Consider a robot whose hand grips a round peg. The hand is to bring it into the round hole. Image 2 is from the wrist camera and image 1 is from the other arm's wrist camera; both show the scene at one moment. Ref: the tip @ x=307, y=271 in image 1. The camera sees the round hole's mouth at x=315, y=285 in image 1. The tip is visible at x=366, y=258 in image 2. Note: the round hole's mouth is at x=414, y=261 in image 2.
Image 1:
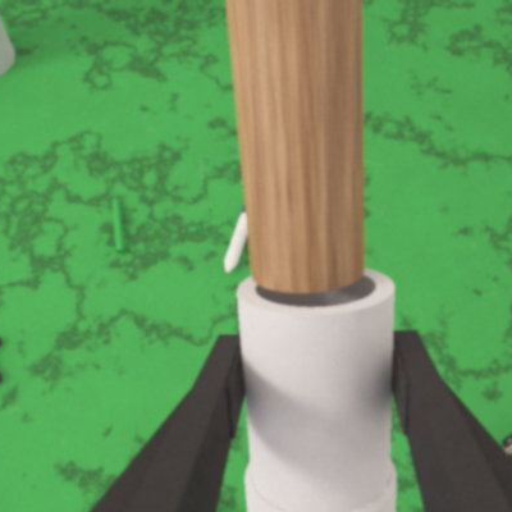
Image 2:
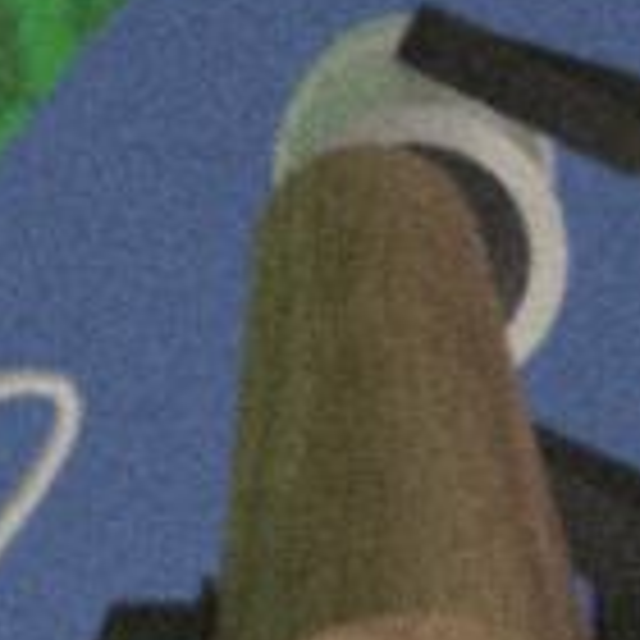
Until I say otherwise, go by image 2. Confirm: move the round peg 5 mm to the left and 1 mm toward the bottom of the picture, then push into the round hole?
No. That move goes the wrong way. Tilt the round peg's rear end 2° to the left and 2° toward the top of the picture, pivoting on its tip. Shift the round peg 5 mm to the right and 1 mm toward the bottom of the picture. Then slide it straight in.

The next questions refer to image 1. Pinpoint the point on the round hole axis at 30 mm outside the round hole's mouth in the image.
x=311, y=124

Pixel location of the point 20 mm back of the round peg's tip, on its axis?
x=302, y=170

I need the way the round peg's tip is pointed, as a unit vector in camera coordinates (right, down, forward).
[0.05, 0.91, 0.41]

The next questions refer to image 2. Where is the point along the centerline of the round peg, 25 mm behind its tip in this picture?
x=373, y=336

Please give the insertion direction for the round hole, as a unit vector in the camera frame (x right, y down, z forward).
[0.01, -0.39, 0.92]

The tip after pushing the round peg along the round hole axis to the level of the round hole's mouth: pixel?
x=366, y=254

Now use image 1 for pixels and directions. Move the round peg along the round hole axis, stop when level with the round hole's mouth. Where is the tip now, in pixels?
x=308, y=278

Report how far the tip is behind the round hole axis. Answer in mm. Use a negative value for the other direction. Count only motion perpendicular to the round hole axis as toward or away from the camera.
5

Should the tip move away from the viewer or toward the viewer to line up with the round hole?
toward

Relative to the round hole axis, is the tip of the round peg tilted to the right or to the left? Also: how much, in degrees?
1° right
